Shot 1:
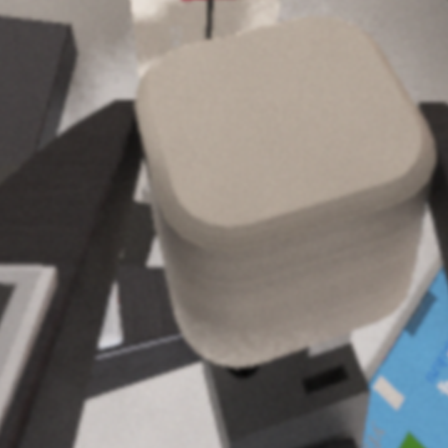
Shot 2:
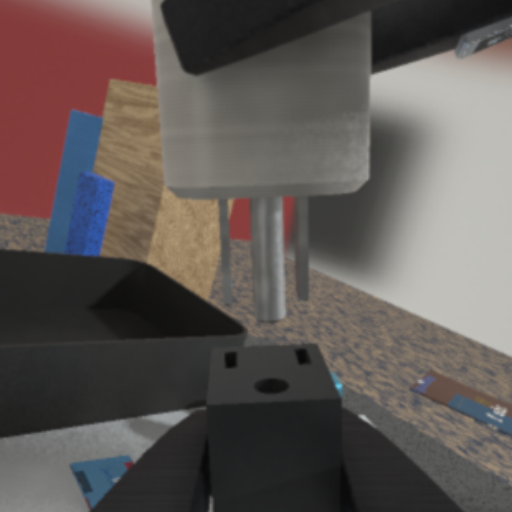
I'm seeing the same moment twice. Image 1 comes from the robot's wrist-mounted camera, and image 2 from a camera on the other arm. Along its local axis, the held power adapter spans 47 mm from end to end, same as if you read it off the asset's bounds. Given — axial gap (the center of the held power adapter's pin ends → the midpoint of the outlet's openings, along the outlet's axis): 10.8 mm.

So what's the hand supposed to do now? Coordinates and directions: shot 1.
It's lined up and straight, so slide it straight in.
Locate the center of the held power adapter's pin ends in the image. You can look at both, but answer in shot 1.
(279, 312)
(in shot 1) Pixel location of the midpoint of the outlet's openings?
(279, 347)
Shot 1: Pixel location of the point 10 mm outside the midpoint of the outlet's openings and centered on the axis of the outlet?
(278, 315)
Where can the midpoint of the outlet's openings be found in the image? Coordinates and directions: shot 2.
(268, 370)
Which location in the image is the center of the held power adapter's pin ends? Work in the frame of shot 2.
(267, 307)
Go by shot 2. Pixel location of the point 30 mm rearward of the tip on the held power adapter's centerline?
(261, 115)
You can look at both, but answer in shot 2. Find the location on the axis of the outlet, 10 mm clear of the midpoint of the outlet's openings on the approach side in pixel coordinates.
(266, 312)
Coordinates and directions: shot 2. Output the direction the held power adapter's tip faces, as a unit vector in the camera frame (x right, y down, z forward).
[0.04, 0.98, 0.21]
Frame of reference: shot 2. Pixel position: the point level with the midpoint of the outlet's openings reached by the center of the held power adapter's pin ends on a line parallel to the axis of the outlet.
(269, 369)
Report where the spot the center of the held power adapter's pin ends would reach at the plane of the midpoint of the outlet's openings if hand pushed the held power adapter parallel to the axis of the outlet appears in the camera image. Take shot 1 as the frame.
(279, 347)
